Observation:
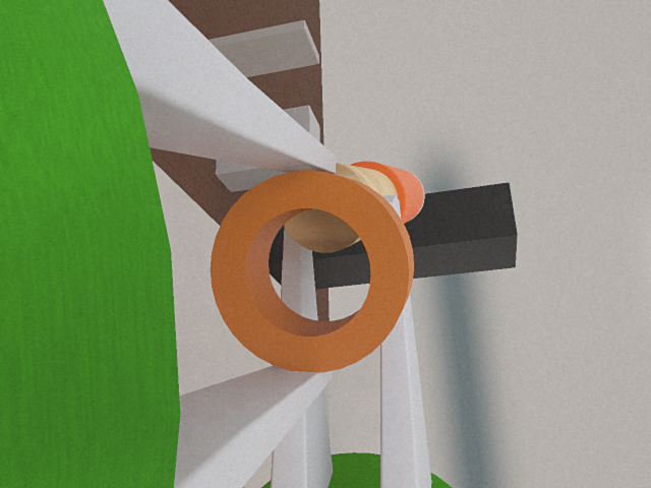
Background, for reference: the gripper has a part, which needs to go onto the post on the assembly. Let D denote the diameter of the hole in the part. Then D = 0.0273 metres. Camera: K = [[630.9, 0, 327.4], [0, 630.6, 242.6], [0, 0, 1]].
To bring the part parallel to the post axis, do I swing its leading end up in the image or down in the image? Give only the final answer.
Up
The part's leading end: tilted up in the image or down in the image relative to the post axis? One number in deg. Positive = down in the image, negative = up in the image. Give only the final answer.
2
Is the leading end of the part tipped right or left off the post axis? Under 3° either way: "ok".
ok
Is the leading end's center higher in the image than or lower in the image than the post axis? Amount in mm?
13.6 mm lower
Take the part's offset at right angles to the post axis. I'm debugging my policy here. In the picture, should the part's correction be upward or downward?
Upward
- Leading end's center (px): (323, 264)
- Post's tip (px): (324, 207)
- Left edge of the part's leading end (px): (237, 262)
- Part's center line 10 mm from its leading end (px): (314, 269)
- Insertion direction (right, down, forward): [0.21, -0.09, 0.97]
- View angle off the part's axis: 13°
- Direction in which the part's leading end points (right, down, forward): [0.19, -0.06, 0.98]
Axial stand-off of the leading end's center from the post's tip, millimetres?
Hard to tell from nearly end-on: about 0 to 6 mm. A look from the side would settle it.
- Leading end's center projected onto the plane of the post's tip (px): (325, 263)
